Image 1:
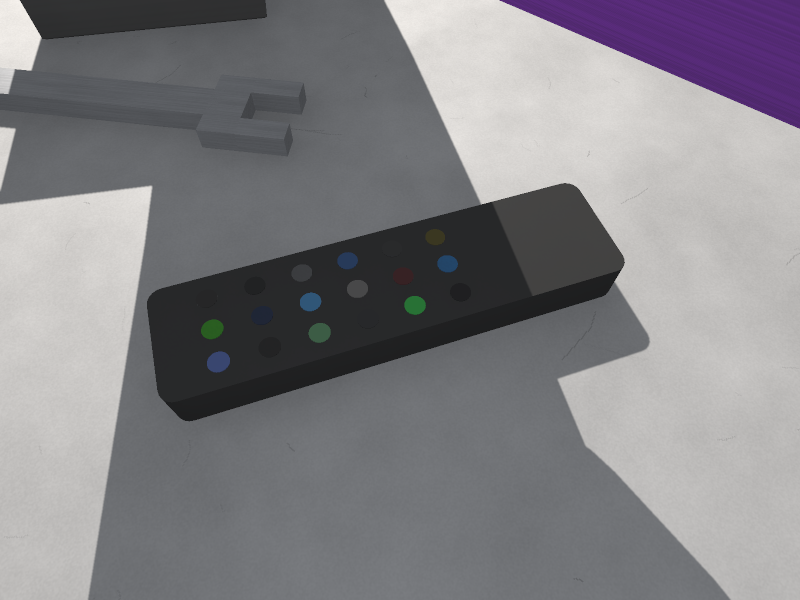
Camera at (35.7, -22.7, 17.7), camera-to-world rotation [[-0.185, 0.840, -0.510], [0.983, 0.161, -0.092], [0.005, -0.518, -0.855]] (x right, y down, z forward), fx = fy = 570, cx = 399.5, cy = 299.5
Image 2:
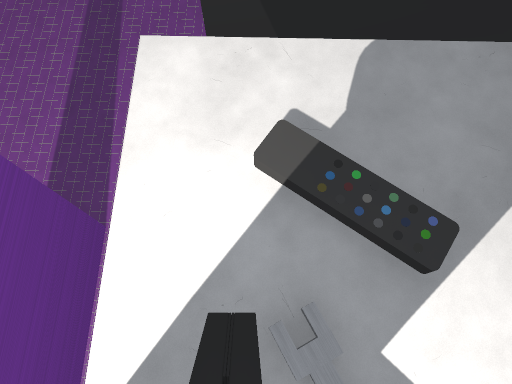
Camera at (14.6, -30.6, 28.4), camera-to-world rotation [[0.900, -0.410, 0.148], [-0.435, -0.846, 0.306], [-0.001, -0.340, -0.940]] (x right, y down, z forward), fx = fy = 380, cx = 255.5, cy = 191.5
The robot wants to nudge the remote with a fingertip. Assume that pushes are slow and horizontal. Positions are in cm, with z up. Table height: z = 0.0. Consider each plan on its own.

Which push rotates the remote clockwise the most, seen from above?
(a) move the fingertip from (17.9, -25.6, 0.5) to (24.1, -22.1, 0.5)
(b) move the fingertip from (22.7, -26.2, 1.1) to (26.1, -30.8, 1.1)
(a)
